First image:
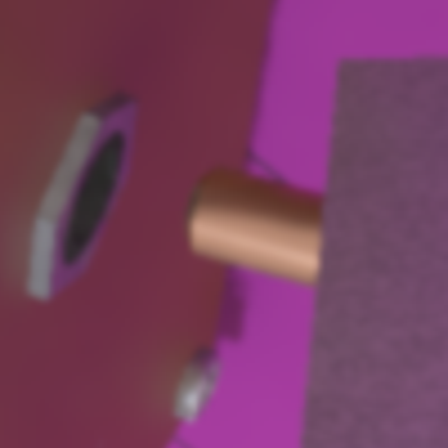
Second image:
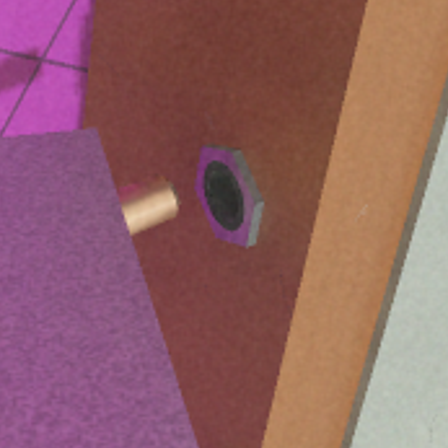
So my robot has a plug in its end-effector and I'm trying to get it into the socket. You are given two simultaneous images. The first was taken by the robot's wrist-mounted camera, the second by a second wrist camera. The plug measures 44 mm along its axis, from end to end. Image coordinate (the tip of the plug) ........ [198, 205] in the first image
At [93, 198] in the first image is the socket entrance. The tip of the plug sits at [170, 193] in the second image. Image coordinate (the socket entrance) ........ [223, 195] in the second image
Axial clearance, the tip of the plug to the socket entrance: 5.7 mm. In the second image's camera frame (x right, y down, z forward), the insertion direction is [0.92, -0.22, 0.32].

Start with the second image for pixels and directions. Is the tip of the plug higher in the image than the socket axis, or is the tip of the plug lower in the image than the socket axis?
higher

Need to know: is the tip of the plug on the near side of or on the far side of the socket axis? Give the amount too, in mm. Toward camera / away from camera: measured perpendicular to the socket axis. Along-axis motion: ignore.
far side, 1.7 mm

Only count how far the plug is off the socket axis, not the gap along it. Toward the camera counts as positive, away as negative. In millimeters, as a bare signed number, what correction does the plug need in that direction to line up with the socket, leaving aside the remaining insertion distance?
1.7

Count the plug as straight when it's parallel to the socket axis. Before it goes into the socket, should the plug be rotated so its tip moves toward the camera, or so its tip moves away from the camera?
It should be rotated so its tip moves away from the camera.
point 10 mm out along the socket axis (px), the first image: [248, 259]
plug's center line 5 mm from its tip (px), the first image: [276, 228]
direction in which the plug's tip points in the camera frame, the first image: [-0.92, -0.23, 0.33]
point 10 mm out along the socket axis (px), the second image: [149, 216]
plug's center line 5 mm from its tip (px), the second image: [133, 208]
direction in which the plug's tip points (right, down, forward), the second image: [0.91, -0.34, 0.24]
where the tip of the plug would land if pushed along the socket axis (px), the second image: [212, 181]
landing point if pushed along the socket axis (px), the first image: [111, 171]

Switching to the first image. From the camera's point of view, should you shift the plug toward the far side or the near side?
The near side
